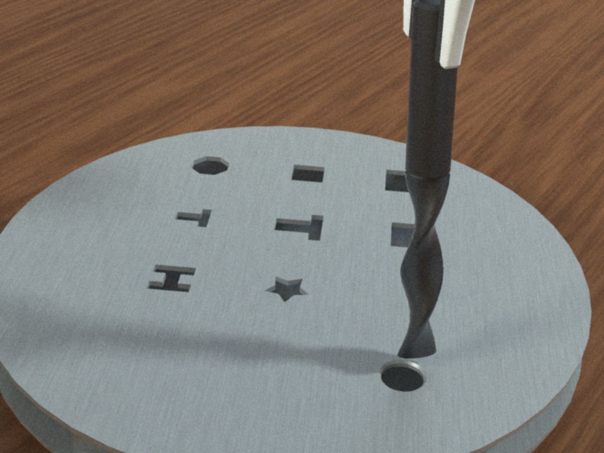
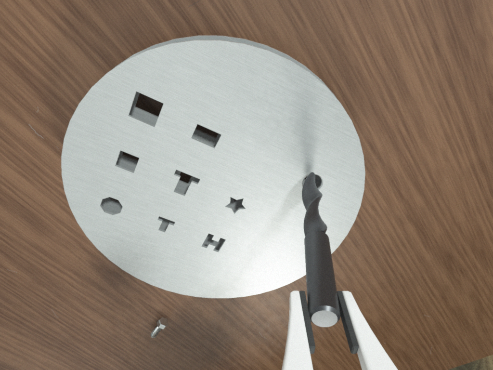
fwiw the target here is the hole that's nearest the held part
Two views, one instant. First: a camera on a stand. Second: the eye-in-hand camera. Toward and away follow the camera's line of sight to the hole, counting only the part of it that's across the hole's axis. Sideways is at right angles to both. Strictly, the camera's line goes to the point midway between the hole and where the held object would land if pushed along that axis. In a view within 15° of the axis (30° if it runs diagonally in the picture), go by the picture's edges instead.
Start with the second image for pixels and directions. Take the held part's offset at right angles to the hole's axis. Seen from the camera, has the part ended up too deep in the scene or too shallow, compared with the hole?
Too shallow
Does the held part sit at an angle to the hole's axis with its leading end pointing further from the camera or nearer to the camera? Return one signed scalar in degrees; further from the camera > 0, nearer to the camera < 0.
3
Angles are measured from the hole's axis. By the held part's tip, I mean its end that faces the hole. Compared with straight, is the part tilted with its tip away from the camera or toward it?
It's tilted with its tip away from the camera.
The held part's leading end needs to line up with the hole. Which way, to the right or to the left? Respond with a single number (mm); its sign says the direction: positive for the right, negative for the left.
0.5
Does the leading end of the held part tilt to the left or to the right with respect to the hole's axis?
Right
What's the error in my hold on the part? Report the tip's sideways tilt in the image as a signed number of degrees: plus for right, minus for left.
6°
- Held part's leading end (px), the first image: (416, 352)
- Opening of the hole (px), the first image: (402, 375)
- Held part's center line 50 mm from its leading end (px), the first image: (425, 202)
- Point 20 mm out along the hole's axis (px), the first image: (409, 322)
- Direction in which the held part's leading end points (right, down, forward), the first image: [0.00, 0.90, 0.44]
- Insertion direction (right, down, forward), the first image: [-0.04, 0.84, 0.54]
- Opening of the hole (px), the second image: (312, 183)
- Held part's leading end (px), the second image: (310, 180)
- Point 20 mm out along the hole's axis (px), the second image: (318, 199)
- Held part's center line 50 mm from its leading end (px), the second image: (315, 227)
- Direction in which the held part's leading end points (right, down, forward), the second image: [0.11, -0.52, 0.85]
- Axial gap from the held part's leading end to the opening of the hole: 5.2 mm
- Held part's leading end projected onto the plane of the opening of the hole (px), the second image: (309, 176)
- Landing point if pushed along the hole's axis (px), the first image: (415, 366)
